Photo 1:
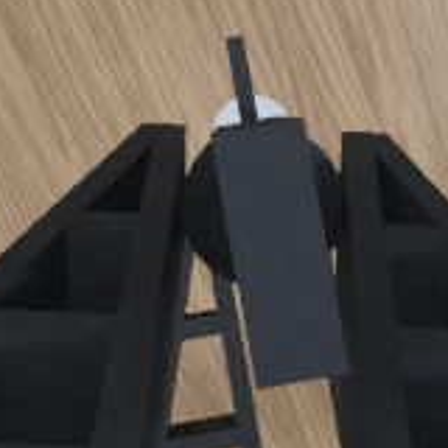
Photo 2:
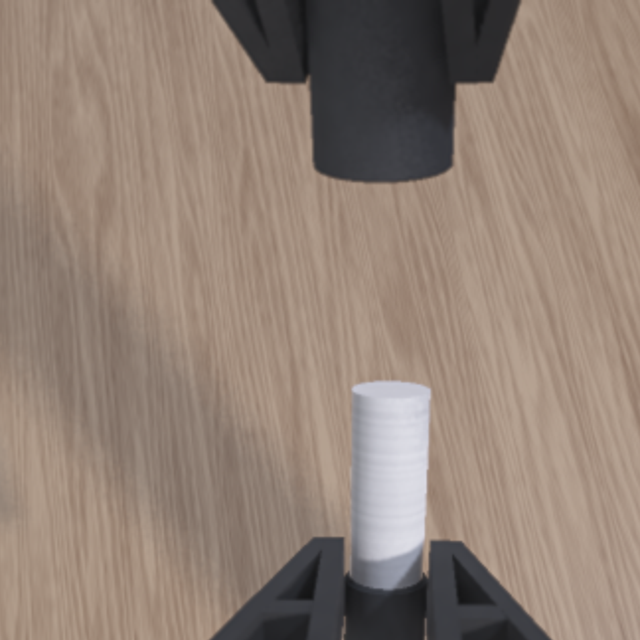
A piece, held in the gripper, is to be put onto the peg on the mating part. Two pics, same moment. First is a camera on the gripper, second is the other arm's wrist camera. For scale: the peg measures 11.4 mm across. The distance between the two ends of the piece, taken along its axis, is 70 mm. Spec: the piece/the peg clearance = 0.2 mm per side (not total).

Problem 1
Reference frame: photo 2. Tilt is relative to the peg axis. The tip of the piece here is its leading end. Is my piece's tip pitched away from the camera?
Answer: Yes.
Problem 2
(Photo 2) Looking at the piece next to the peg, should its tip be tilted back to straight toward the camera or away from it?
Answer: Its tip should be tilted back toward the camera.
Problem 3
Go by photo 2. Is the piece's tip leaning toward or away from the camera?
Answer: It's leaning away from the camera.
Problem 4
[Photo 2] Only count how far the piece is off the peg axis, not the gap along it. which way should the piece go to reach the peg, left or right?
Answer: right
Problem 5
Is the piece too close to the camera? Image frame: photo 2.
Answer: Yes.
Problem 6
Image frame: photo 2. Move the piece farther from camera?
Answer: Yes
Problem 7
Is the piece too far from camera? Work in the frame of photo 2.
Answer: No
